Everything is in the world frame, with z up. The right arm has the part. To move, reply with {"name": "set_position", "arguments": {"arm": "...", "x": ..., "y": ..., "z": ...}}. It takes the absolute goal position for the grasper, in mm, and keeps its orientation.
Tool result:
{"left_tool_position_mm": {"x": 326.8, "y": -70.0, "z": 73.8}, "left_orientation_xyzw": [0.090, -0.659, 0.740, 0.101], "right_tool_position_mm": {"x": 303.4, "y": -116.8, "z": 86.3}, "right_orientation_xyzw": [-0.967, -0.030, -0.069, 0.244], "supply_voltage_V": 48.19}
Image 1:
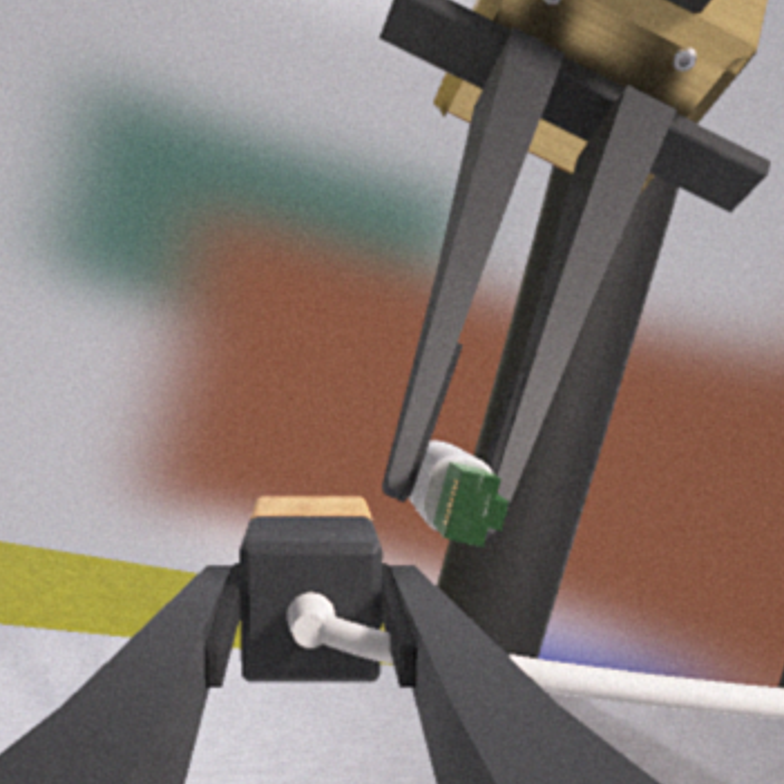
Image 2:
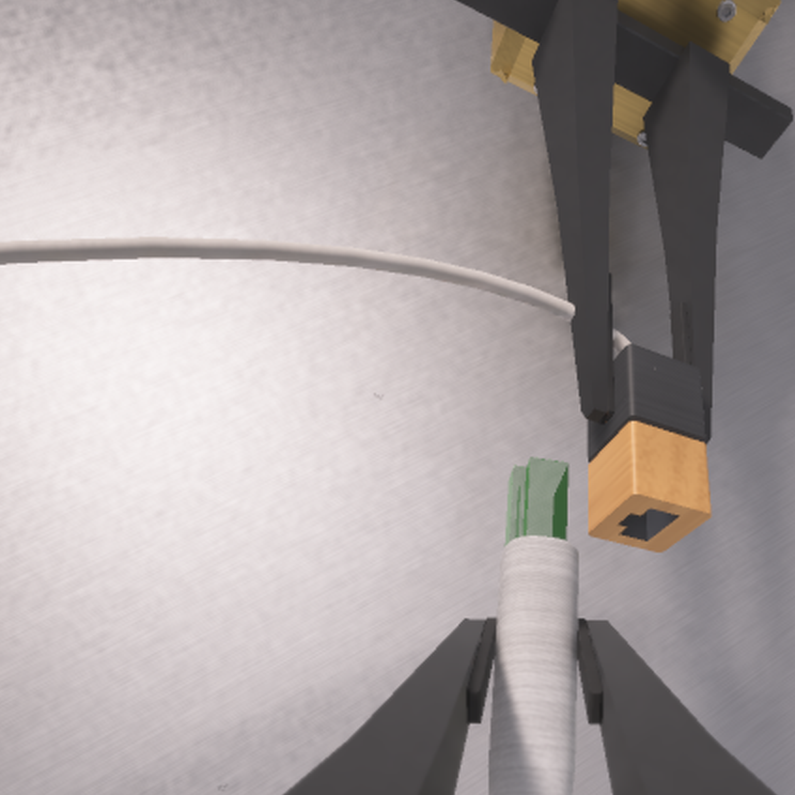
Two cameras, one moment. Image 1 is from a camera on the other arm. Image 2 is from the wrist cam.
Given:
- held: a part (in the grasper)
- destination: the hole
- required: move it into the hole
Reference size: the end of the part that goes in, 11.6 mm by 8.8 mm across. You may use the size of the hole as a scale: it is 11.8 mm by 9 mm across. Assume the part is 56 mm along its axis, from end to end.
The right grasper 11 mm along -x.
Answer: {"name": "set_position", "arguments": {"arm": "right", "x": 292.4, "y": -116.8, "z": 86.3}}
